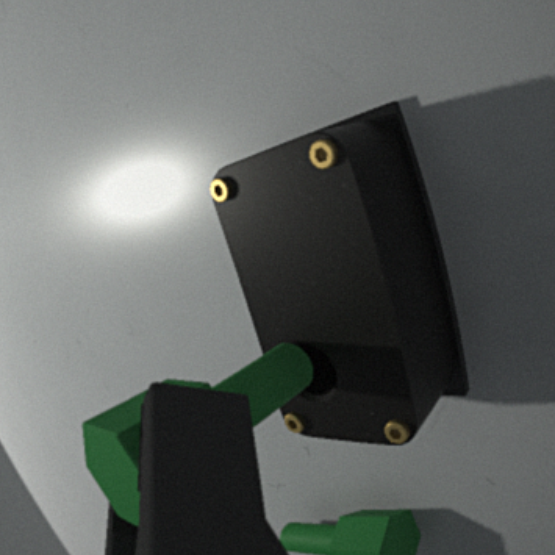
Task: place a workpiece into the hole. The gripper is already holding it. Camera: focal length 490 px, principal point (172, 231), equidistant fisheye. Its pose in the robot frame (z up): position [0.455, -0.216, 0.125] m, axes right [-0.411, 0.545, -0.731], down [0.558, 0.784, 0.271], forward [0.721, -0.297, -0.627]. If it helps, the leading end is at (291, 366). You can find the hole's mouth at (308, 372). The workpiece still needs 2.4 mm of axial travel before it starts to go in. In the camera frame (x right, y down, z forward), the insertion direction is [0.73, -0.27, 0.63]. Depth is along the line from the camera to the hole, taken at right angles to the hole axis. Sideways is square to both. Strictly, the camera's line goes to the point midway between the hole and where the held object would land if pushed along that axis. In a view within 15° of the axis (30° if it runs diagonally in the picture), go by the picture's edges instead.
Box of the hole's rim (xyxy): [285, 346, 333, 397]
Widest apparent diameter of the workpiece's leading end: 50 px
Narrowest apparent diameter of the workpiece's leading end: 36 px
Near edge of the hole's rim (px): (325, 359)
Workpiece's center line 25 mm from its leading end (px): (228, 410)
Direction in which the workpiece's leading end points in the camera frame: [0.74, -0.23, 0.63]
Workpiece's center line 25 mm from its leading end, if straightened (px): (229, 414)
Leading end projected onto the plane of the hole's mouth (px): (296, 362)

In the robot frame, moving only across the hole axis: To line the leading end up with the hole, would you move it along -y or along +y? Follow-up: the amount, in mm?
4.2 mm +y

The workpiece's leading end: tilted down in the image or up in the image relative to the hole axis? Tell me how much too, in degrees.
2° down

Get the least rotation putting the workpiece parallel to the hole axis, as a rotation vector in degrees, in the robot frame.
[-2, 1, 0]

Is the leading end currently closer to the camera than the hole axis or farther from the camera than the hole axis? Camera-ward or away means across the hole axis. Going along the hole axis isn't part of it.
Farther

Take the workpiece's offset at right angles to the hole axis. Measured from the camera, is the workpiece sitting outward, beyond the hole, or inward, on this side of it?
Outward

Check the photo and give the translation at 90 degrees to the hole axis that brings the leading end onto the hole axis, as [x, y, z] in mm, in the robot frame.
[-1.4, 4.2, 0.0]
